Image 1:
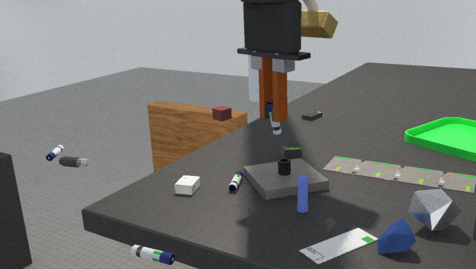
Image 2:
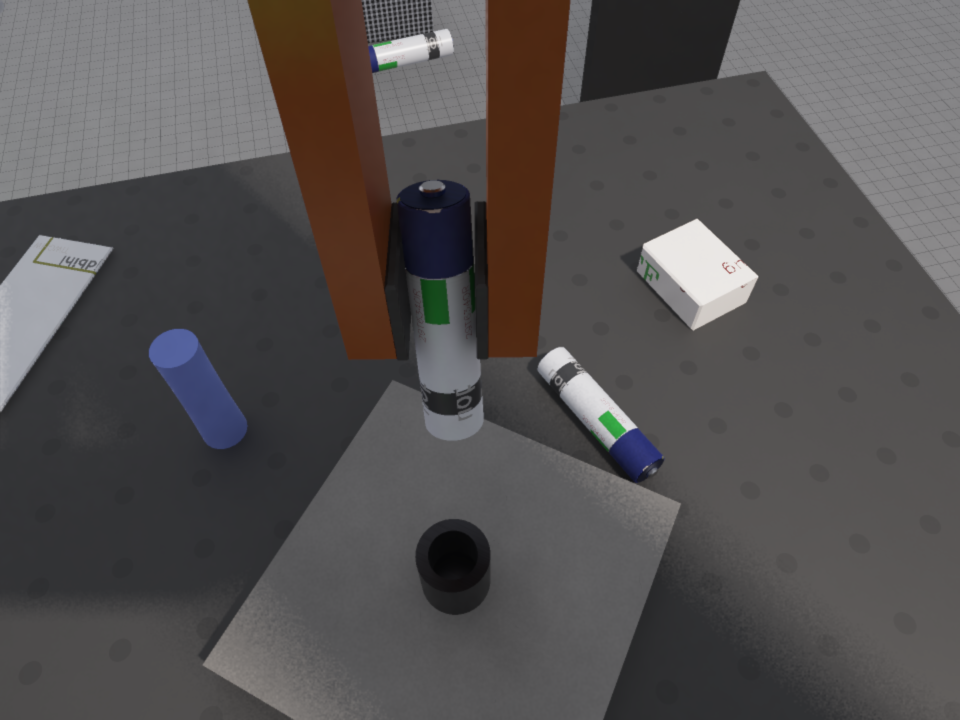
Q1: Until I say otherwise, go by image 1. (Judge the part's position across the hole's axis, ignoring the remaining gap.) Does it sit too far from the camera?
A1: No.
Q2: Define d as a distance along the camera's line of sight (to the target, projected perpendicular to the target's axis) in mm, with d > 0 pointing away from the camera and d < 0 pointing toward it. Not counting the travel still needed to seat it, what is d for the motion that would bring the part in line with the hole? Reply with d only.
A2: 6.9
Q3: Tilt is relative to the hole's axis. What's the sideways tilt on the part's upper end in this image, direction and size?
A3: Left, 10.0°
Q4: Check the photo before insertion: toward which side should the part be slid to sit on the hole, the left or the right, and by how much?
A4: The right, 8.3 mm
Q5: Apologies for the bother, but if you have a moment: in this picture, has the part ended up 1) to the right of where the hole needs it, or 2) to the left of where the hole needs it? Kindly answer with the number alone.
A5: 2
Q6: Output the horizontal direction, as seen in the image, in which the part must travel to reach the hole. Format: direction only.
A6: right
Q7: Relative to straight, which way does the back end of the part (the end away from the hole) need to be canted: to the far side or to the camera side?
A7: Far side
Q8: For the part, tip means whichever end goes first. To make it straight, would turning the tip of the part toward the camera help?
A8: Yes
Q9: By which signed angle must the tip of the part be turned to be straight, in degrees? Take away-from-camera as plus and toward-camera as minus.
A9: -15.1°
